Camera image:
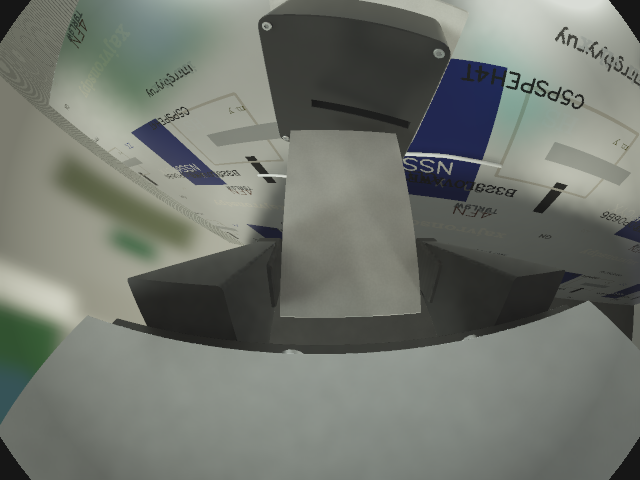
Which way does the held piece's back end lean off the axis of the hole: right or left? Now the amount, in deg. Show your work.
Tip at [344, 133]
50 mm back along its center line: [349, 223]
If it were straight, that would be at [318, 219]
The difference has a component of 31.6 px right
At about 2.43 px/mm, that's 31.6 / 2.43 = 13.0 mm
Its back end leans asin(13.0 / 50) = 15° that way, so its tip points left
Answer: 15 degrees right
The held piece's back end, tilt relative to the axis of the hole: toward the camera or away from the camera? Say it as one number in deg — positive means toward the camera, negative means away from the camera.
1
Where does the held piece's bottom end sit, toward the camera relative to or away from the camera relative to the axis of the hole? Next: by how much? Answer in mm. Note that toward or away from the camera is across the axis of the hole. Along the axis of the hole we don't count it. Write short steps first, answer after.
Tip at [344, 133], hole at [360, 112]
Gap along the axis ≈ 15.6 mm
Pushed straight in, it lands at [349, 114]
Its miss has a component of 4.7 px away from the camera
Scale that way ≈ 1.32 px/mm
Offset = 4.7 / 1.32 = 3.6 mm
Answer: 3.6 mm away
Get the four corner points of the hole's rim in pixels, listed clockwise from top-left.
[311, 99], [410, 122], [407, 128], [311, 106]
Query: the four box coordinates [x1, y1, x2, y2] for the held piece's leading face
[290, 130, 395, 139]
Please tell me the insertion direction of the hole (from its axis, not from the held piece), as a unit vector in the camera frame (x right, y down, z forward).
[0.26, -0.92, 0.29]
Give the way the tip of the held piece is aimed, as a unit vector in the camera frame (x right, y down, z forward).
[0.00, -0.95, 0.30]
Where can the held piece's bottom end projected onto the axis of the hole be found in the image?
[355, 131]
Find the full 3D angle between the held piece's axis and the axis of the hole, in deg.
15
